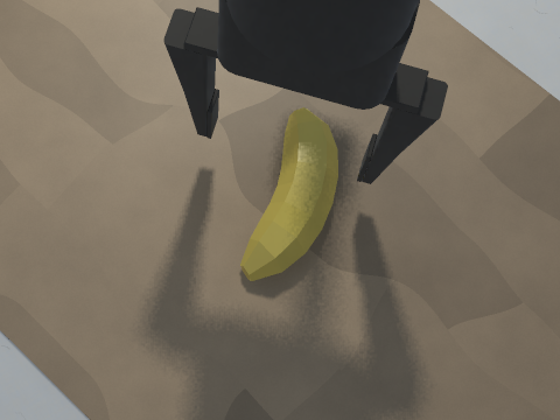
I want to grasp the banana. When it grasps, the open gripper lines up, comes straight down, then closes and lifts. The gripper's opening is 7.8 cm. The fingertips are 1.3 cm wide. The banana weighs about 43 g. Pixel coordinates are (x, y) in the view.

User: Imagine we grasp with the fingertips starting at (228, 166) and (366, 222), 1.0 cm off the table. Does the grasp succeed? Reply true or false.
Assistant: true
